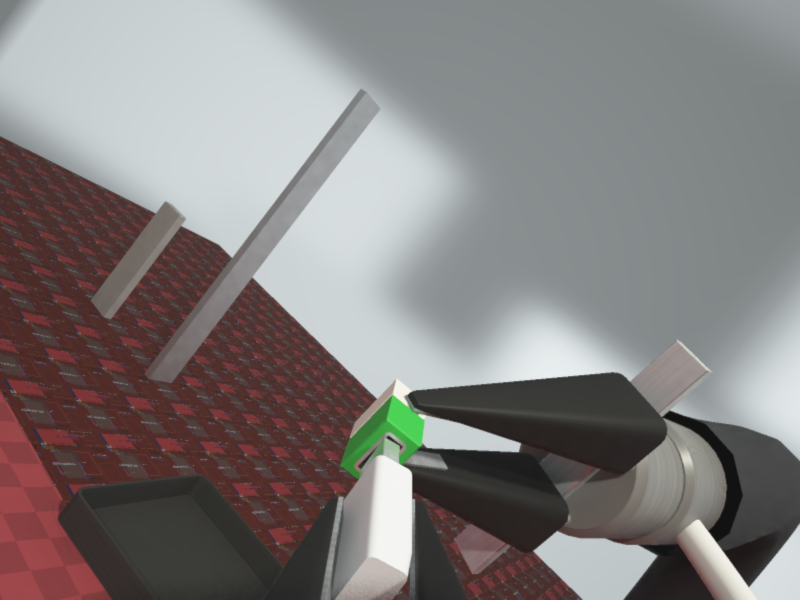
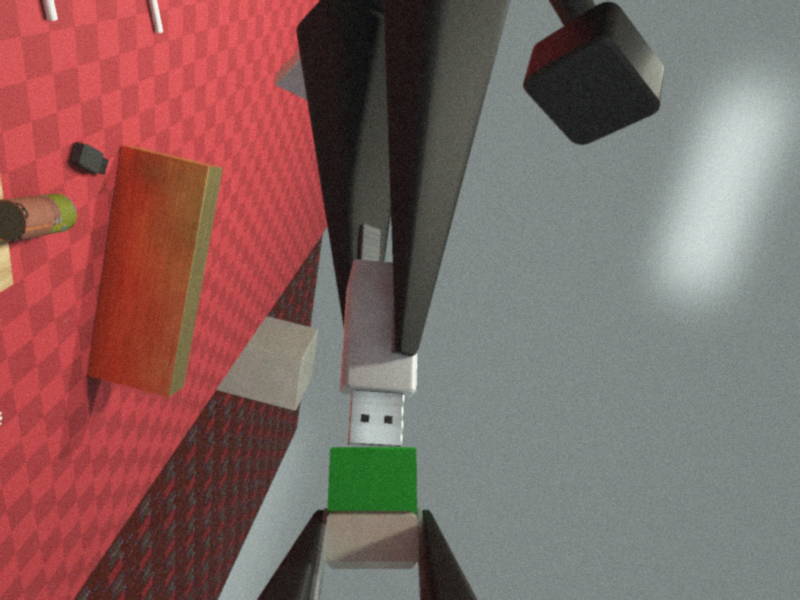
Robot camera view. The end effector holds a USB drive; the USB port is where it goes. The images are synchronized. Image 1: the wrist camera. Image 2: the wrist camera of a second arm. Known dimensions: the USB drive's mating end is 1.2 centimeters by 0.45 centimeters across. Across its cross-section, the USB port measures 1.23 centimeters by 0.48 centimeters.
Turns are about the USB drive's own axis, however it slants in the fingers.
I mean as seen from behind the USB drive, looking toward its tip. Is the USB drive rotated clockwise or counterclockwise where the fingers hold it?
Clockwise
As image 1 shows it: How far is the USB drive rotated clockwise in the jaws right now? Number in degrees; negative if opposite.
31
